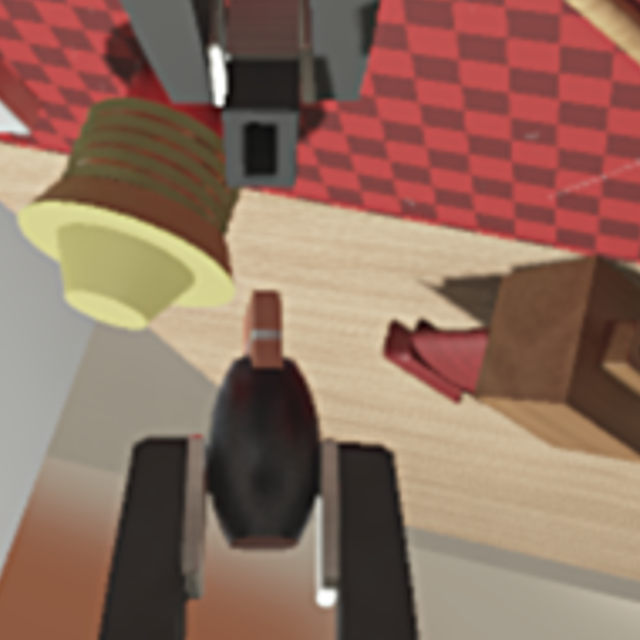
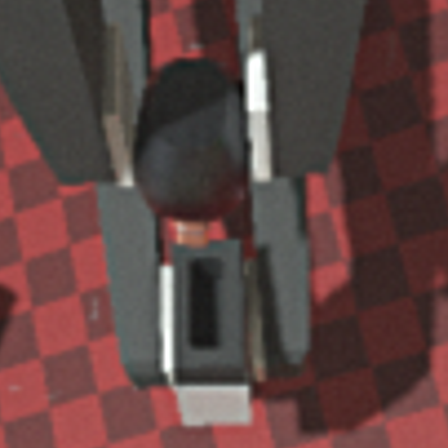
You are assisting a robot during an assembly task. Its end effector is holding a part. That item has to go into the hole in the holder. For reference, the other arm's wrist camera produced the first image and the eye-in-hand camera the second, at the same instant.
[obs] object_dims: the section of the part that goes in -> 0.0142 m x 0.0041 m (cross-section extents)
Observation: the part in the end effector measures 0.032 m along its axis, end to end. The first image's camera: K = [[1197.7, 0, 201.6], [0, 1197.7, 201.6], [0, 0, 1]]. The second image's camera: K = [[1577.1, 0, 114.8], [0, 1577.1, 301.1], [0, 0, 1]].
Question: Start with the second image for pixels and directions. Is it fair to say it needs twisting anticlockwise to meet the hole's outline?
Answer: Yes
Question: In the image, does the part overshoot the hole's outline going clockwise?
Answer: Yes.
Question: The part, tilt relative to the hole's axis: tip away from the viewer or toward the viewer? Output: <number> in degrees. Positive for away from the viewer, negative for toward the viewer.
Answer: 6.9
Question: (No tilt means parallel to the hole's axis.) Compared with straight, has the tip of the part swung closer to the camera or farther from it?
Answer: farther
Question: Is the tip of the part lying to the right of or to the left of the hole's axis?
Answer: right
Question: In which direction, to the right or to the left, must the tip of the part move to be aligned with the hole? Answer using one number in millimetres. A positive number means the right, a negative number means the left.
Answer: -1.1
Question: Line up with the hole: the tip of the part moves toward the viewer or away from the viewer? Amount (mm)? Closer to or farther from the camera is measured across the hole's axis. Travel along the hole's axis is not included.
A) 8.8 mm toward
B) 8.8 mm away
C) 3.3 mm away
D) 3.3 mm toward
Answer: D
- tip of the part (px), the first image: (261, 306)
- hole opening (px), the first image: (261, 152)
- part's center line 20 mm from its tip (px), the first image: (262, 448)
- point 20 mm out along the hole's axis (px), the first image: (258, 266)
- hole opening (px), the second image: (206, 301)
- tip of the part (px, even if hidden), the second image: (198, 199)
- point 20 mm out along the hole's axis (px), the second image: (198, 246)
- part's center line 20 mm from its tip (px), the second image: (193, 144)
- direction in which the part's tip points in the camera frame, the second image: [0.08, 0.29, 0.95]
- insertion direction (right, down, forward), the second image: [0.11, 0.39, 0.91]
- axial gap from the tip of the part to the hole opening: 28.2 mm
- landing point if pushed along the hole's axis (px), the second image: (210, 281)
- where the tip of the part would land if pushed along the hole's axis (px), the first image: (265, 139)
